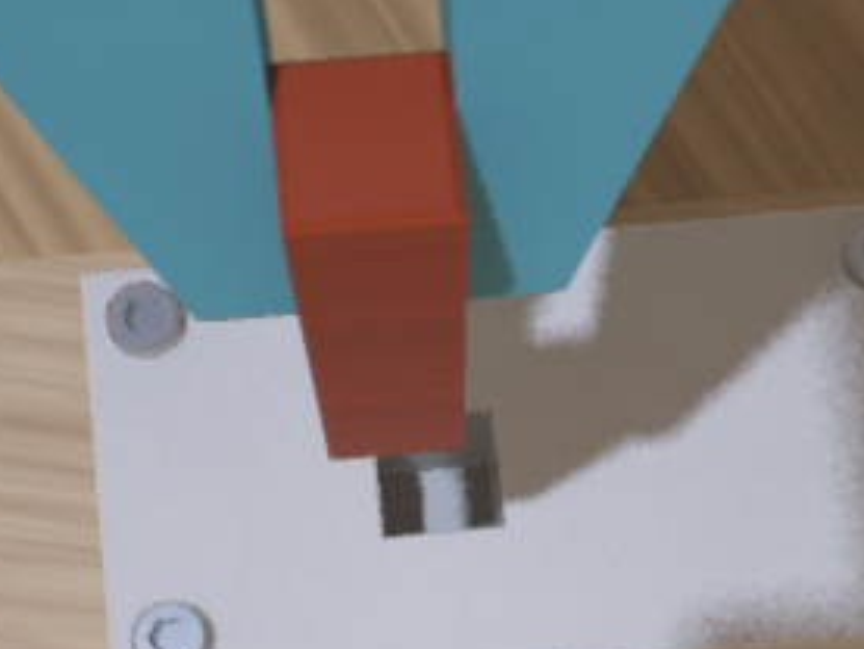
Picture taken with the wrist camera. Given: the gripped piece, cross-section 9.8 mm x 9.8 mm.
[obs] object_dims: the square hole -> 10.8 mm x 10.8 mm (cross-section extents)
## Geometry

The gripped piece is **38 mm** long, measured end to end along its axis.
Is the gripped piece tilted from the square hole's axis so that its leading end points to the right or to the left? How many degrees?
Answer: 0°
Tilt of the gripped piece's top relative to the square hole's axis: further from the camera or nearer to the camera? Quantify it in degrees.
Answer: 0°
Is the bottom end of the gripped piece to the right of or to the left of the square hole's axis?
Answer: Left
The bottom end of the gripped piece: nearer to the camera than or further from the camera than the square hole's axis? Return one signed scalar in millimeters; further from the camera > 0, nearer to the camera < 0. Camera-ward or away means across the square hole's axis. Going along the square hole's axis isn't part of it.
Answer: -2
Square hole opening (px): (438, 471)
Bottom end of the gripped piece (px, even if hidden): (390, 394)
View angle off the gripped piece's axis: 21°
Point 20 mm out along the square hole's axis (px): (436, 390)
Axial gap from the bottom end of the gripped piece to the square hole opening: 25 mm
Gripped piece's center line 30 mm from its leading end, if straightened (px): (372, 204)
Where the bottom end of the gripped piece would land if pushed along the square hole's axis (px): (400, 495)
